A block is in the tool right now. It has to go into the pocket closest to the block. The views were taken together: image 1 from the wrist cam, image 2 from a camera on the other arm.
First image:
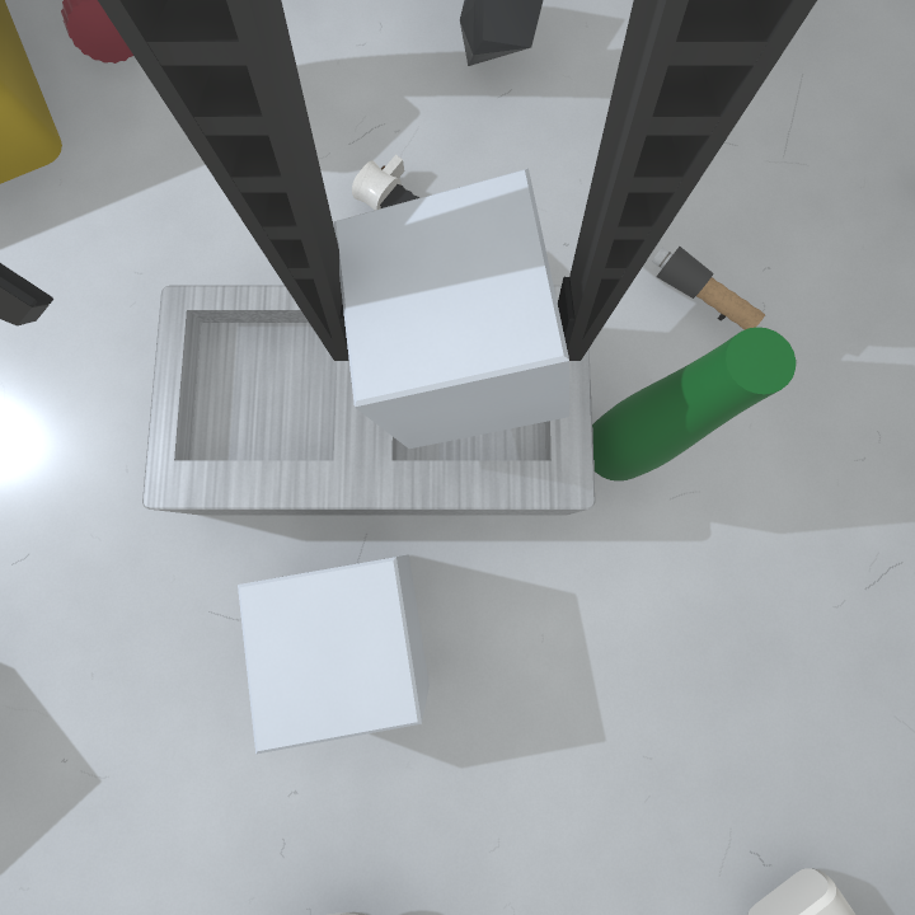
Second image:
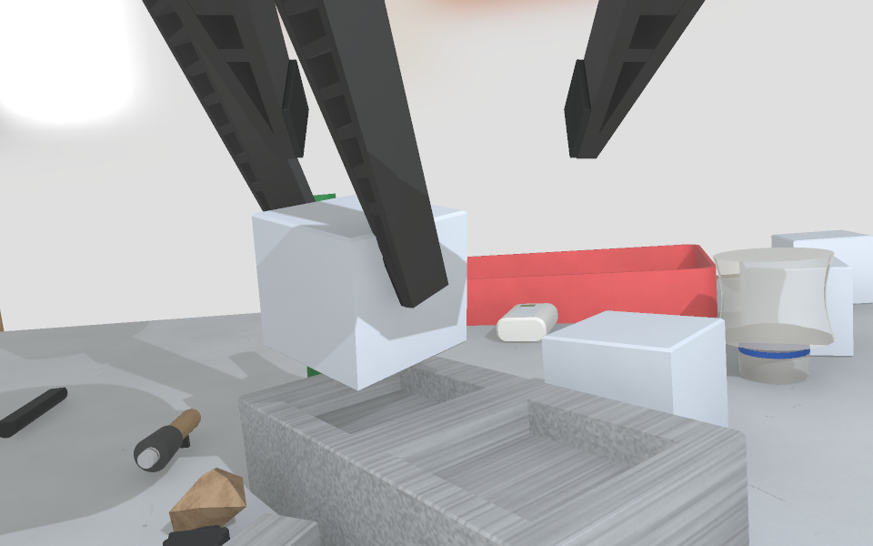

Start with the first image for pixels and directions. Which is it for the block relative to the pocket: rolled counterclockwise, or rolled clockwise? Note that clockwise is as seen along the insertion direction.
Counterclockwise
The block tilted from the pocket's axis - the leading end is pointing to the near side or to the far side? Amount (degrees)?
Near side, 2 degrees
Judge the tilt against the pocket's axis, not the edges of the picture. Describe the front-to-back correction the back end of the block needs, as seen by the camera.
Leaning toward the camera
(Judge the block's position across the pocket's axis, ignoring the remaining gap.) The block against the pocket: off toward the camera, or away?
away
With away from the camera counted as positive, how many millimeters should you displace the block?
-2.4 mm
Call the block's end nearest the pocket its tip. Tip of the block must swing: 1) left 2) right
1
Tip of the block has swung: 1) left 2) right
2
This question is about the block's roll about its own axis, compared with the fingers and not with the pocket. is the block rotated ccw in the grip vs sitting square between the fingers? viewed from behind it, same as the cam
yes
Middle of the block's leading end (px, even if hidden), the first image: (475, 359)
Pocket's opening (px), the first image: (471, 383)
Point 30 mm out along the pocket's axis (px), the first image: (474, 350)
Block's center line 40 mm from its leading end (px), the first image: (445, 291)
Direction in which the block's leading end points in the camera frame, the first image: [0.19, 0.20, 0.96]
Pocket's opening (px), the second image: (378, 392)
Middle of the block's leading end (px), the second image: (365, 345)
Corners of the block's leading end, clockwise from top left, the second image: (268, 347), (371, 310), (462, 343), (358, 391)
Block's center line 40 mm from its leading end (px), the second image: (360, 222)
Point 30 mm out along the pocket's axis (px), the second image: (368, 301)
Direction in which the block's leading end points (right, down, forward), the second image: [0.01, 0.95, 0.31]
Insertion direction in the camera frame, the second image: [0.09, 0.99, 0.13]
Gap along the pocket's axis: 0.0163 m
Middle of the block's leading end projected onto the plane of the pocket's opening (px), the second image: (371, 394)
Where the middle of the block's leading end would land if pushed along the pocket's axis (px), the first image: (473, 376)
